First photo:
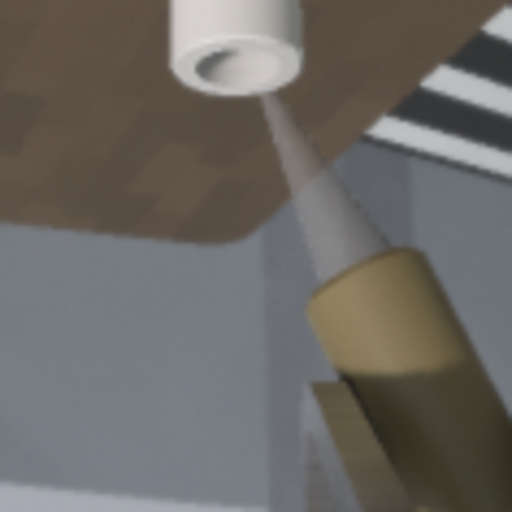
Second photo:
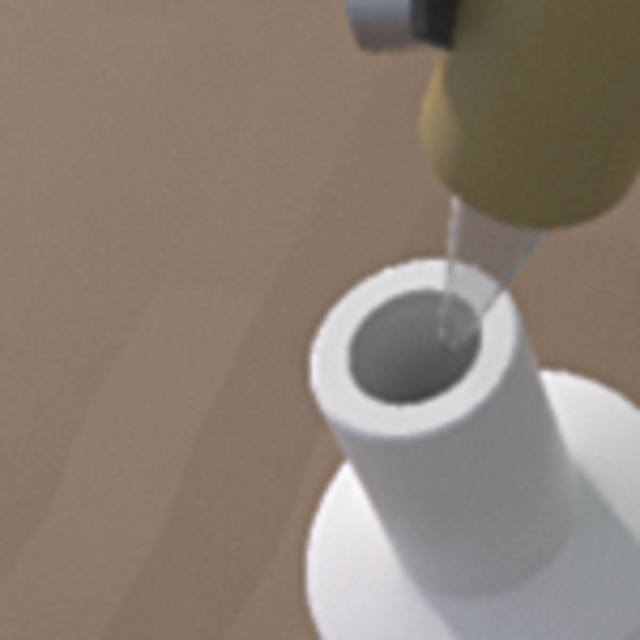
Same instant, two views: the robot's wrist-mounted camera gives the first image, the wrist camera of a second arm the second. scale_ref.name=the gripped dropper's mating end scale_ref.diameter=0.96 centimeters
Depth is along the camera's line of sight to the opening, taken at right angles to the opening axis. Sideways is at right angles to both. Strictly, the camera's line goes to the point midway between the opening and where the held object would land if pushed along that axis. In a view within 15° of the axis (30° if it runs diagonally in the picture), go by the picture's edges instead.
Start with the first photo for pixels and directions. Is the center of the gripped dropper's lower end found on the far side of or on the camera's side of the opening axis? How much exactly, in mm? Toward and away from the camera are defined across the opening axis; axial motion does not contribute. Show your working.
The first photo: tip at (267, 93), opening at (237, 68)
The second photo: tip at (452, 335), opening at (415, 346)
Let g be the gap along the axis, d the offset away from the first photo's camera, and s the offset to the right in the first photo
s ≈ 3.4 mm
In the first photo it looks 3.1 mm out along the axis: 0.9 g + 0.45 d = 3.1
In the second photo it looks -0.4 mm out along the axis: 0.56 g - 0.78 d - 0.26 s = -0.4
Solving: g = 2.8 mm, d = 1.4 mm
Answer: far side, 1.4 mm
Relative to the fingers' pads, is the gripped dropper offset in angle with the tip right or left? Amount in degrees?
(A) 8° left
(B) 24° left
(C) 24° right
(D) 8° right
B
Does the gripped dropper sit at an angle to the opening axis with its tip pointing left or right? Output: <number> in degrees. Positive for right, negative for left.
-24
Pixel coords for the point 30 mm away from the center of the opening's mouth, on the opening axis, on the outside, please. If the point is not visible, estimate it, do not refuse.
(244, 311)
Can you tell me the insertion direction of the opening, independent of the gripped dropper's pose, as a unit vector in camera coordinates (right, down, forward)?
[0.00, -0.93, 0.38]
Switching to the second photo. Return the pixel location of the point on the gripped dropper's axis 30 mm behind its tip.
(547, 101)
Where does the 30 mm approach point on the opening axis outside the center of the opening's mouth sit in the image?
(315, 115)
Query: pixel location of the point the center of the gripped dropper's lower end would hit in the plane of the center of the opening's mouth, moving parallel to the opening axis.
(460, 354)
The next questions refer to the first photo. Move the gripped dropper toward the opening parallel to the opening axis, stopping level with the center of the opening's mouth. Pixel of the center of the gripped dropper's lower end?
(266, 72)
